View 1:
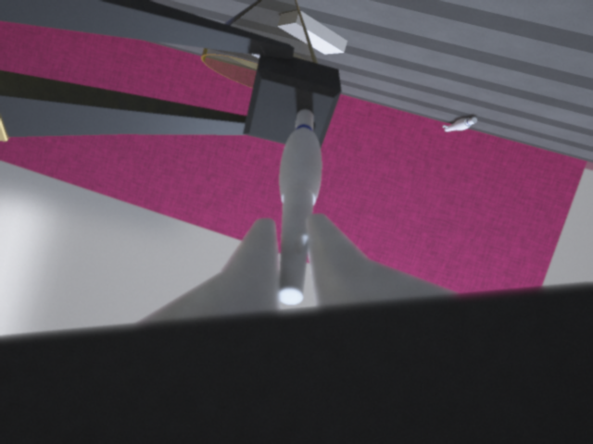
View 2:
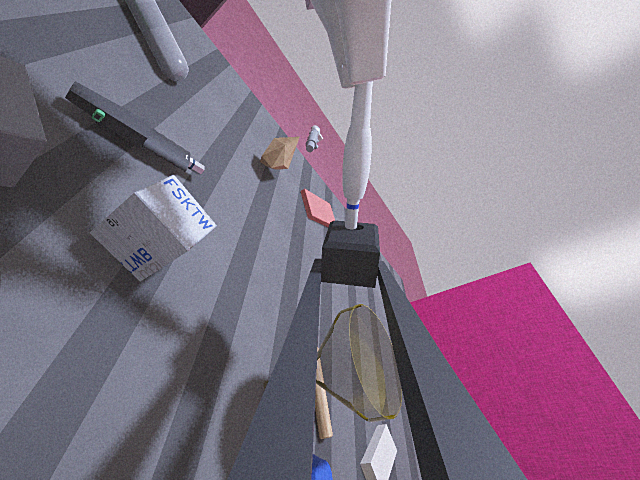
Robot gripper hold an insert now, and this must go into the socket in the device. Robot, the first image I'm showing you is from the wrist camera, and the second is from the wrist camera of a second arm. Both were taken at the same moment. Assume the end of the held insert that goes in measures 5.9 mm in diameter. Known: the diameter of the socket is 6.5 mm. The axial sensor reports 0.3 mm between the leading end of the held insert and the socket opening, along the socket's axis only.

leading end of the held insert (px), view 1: (305, 117)
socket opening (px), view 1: (305, 125)
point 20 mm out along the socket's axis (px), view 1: (305, 156)
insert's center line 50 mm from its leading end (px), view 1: (297, 207)
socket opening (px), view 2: (357, 227)
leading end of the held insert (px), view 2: (350, 226)
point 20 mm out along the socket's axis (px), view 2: (360, 188)
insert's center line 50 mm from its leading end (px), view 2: (360, 119)
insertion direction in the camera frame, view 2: [-0.03, 0.90, 0.44]
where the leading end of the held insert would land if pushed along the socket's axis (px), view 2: (350, 227)
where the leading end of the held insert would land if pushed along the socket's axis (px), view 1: (305, 116)

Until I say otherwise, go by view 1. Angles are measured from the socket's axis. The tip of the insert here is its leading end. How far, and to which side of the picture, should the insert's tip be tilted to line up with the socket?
2° to the left

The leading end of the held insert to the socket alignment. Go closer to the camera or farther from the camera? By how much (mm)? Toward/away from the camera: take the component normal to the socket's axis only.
farther, 3.4 mm

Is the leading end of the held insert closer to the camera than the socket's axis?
yes
